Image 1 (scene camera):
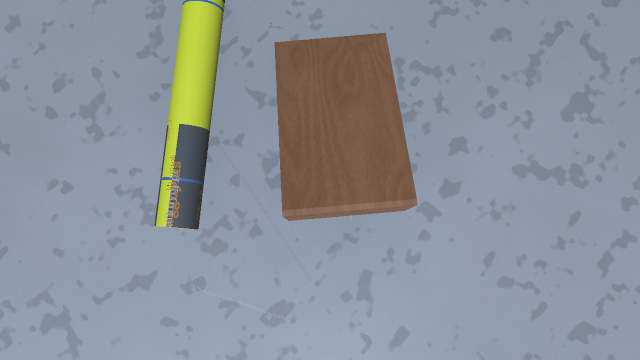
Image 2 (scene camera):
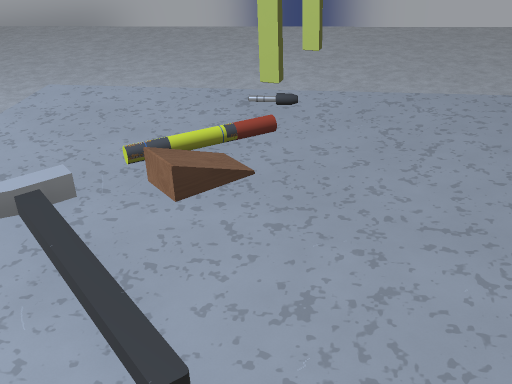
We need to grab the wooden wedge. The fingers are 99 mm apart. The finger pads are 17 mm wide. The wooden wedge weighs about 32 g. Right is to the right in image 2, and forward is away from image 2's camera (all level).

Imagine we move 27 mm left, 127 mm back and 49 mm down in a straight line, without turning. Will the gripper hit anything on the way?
No
